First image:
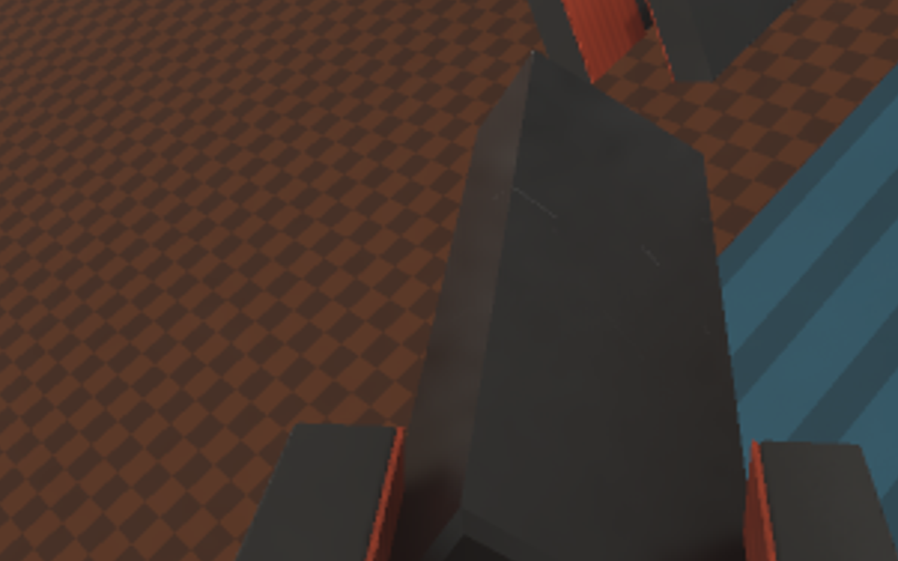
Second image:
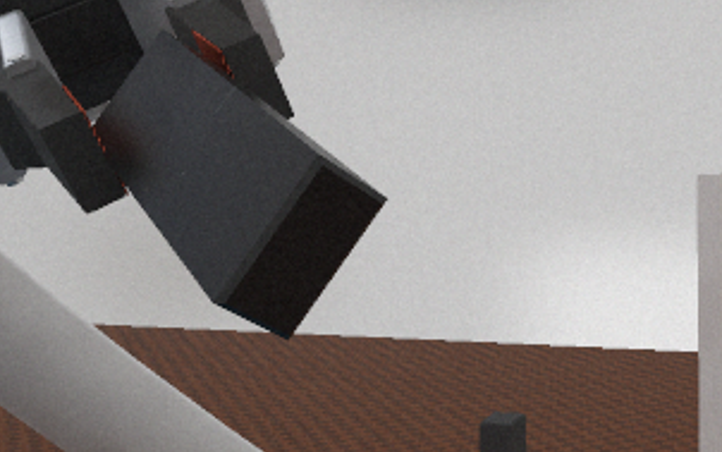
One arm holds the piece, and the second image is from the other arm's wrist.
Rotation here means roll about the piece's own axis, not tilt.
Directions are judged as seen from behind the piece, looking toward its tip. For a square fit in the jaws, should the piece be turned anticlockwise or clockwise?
Anticlockwise

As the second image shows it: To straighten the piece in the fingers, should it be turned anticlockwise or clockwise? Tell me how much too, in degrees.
Clockwise, 31.2 degrees

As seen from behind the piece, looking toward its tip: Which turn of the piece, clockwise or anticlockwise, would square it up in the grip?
Anticlockwise

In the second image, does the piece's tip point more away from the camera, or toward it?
Toward
